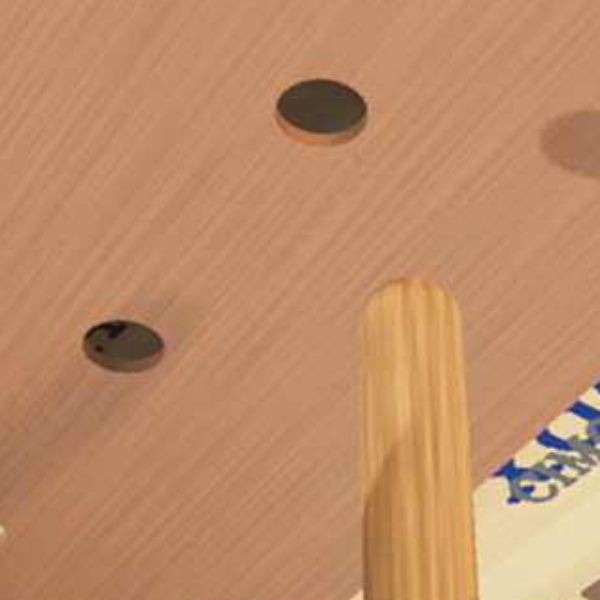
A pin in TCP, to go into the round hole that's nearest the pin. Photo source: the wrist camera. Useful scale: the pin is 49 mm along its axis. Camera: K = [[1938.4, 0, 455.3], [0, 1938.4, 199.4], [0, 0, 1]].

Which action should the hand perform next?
Shift the pin 7.1 mm left and 2.8 mm away from the camera. Then push it straight in.
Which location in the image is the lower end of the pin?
(409, 289)
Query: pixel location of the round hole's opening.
(321, 113)
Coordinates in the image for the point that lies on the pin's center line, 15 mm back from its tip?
(415, 455)
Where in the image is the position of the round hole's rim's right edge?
(368, 114)
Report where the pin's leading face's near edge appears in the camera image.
(410, 273)
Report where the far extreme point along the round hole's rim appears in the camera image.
(321, 147)
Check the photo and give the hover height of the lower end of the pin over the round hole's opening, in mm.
21.5
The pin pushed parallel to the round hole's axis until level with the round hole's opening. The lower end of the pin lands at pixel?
(409, 91)
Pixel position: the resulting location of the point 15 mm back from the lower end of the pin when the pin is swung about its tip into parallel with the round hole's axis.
(409, 454)
